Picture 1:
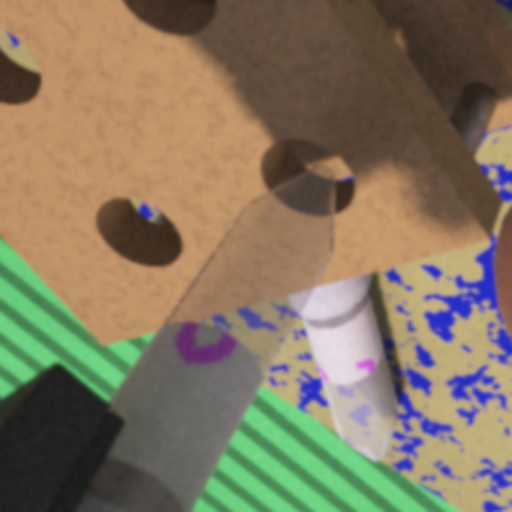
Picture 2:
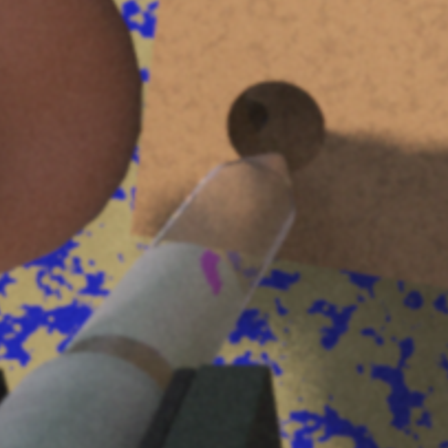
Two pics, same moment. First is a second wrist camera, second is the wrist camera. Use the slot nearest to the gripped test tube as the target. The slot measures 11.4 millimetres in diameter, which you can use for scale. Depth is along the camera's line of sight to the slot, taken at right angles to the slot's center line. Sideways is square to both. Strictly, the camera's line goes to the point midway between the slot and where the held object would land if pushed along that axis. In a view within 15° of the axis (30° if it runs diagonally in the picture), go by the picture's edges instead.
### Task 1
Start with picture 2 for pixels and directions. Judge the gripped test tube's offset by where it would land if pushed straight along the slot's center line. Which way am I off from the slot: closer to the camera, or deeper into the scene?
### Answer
Deeper into the scene.
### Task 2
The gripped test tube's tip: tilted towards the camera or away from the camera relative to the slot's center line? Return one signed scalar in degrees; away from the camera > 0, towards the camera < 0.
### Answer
0
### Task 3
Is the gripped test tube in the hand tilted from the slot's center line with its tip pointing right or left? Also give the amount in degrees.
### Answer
0°
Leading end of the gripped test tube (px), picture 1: [324, 173]
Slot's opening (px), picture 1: [307, 178]
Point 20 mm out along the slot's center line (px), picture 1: [215, 321]
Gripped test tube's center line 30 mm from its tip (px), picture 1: [173, 417]
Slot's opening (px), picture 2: [276, 127]
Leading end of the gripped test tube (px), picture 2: [274, 163]
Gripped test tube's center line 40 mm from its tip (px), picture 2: [94, 426]
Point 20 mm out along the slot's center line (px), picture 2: [206, 221]
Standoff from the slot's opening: 1.3 mm
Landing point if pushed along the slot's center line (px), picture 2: [278, 158]
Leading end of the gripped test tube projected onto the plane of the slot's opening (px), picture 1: [329, 165]
